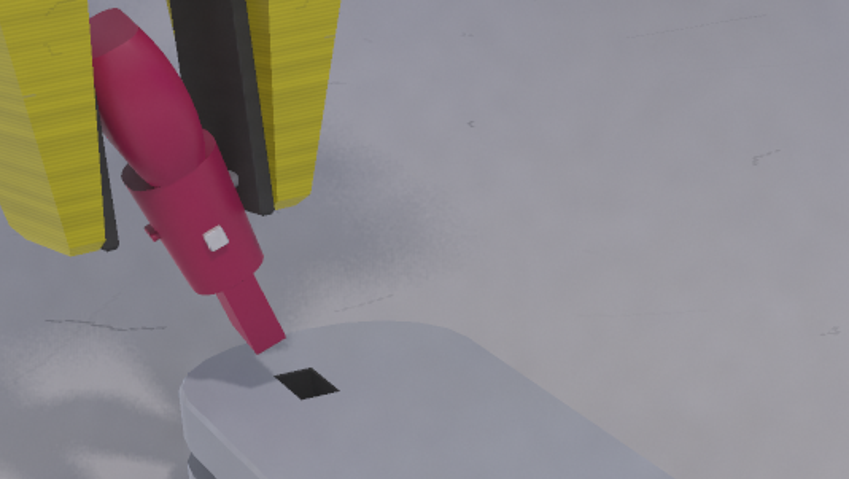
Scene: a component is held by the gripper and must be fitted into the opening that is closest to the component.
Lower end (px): (260, 333)
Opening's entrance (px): (306, 383)
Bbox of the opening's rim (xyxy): [275, 368, 337, 399]
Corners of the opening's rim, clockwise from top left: (275, 376), (310, 368), (337, 391), (302, 399)
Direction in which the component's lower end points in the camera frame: [0.40, 0.79, 0.47]
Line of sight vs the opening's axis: 70 degrees
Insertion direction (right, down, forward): [0.10, 0.95, 0.30]
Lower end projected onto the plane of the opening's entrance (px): (266, 385)
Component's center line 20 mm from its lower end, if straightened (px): (237, 132)
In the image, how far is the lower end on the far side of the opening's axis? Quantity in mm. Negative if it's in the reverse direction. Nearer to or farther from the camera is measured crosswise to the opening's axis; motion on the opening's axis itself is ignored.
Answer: 1
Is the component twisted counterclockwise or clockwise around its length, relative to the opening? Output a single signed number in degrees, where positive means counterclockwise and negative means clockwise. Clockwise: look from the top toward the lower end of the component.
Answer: -2
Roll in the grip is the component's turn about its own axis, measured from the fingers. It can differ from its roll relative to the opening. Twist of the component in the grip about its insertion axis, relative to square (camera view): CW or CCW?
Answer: CW
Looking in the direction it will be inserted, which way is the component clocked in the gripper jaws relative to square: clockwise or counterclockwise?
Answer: Clockwise
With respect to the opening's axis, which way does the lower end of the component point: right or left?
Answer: Right
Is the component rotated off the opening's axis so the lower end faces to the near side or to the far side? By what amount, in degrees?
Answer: 12 degrees to the far side
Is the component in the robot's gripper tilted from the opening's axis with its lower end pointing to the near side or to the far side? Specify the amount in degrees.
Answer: 12 degrees to the far side
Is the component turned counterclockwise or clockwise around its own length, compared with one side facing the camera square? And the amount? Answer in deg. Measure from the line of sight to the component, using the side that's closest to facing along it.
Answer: 6 degrees counterclockwise
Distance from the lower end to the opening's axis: 4 mm
